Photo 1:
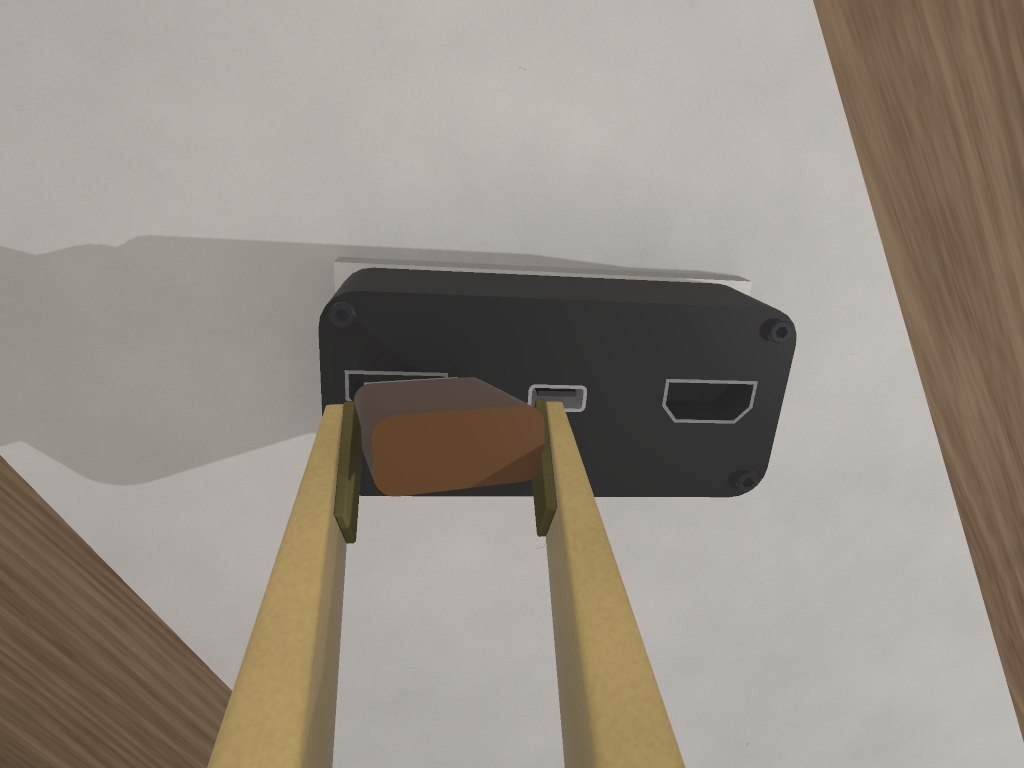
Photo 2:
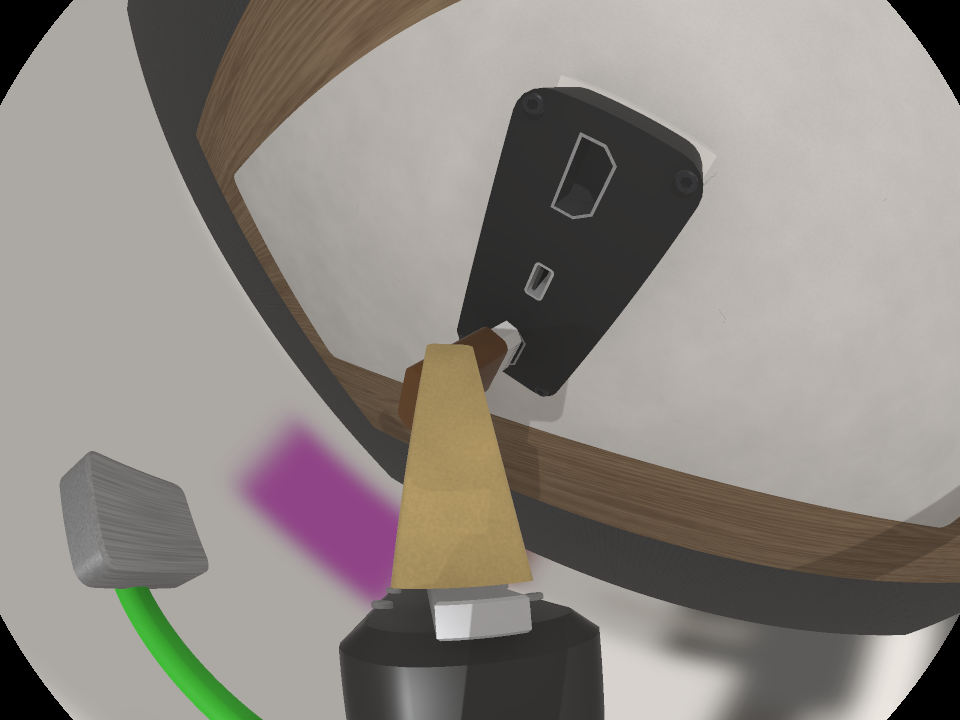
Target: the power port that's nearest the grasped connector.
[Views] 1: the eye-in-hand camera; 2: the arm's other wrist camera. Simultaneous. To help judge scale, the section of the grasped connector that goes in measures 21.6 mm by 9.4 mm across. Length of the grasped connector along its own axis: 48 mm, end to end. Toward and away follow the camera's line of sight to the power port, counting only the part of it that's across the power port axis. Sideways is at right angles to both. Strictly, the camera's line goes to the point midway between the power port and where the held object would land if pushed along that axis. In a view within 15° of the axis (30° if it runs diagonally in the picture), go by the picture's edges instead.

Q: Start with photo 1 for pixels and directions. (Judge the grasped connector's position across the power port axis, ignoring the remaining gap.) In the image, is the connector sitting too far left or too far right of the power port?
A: Right
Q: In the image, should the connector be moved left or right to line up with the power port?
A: Left
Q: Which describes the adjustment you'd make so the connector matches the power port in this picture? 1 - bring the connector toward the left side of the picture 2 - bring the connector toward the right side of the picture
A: 1
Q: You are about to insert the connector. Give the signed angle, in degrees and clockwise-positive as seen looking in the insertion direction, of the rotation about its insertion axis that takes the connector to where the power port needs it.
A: +2°
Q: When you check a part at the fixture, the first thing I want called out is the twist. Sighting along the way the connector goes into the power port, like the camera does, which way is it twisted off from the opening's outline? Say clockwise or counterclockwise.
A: counterclockwise
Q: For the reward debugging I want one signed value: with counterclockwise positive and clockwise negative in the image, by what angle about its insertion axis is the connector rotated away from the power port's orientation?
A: 2°
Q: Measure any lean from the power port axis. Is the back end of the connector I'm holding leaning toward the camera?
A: Yes.
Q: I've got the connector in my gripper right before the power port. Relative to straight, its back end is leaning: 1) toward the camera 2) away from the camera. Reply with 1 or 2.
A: 1
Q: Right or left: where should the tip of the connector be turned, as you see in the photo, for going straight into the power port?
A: right
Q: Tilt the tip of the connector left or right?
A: Right
